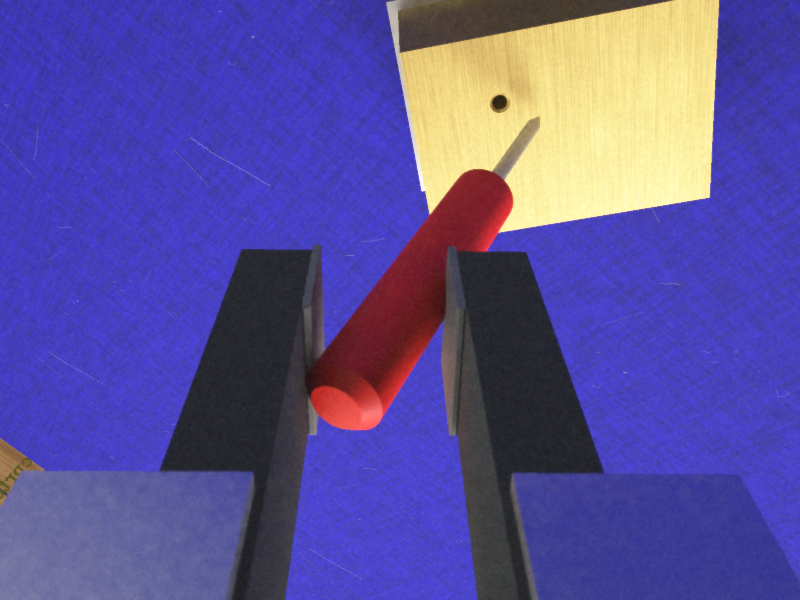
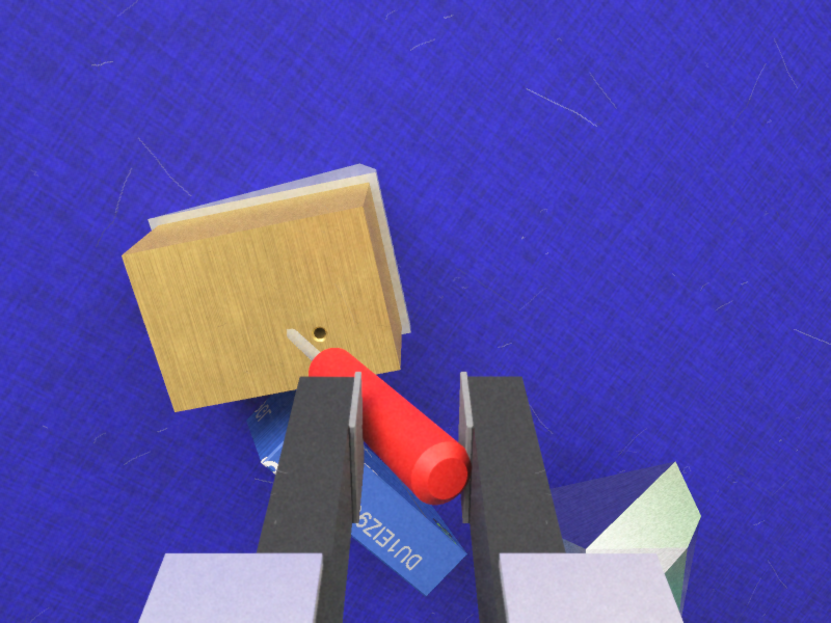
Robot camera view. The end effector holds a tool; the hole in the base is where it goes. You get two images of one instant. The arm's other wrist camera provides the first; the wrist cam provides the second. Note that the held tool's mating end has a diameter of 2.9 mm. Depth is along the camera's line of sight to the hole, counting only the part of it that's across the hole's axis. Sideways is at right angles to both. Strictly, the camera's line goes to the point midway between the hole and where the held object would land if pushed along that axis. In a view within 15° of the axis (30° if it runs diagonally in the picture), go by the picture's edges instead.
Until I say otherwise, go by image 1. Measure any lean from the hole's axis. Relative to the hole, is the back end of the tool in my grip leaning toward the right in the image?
No
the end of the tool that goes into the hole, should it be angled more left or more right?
left
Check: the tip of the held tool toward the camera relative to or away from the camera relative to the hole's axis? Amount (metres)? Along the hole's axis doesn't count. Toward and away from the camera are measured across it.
Away, 0.0054 m
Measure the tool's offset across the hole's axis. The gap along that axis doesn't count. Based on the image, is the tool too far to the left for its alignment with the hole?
No
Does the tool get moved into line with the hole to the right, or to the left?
left
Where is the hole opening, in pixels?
(500, 103)
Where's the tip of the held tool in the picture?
(539, 117)
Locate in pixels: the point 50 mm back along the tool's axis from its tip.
(454, 238)
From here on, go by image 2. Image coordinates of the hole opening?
(319, 334)
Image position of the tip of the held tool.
(287, 329)
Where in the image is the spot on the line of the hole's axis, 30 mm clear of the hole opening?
(305, 381)
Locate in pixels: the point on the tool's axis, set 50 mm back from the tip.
(355, 392)
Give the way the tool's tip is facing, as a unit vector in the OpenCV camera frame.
[-0.42, -0.24, 0.87]
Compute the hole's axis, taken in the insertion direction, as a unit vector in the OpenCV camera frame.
[0.00, -0.34, 0.94]
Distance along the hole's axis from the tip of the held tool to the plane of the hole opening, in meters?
0.0022 m
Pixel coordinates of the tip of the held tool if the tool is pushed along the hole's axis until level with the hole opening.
(288, 326)
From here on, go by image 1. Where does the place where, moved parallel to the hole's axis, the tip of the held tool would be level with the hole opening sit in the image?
(537, 113)
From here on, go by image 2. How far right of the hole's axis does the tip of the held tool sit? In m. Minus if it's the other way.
-0.0085
